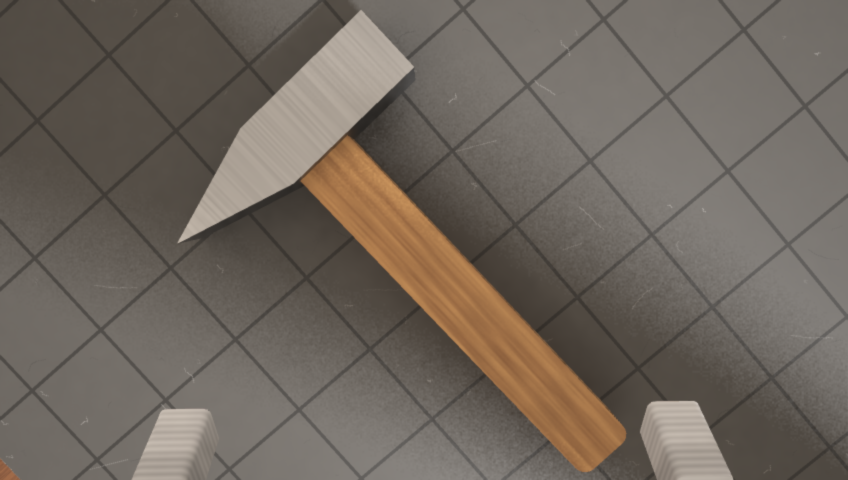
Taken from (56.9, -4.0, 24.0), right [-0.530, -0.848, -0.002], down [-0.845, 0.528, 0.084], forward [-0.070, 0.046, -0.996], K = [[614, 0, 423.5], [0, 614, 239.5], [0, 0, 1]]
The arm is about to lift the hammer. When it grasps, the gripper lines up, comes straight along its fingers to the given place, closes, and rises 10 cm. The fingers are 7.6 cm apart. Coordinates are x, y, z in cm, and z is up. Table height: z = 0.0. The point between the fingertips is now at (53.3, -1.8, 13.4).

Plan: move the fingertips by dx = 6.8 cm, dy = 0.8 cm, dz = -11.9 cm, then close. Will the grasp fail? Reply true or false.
true
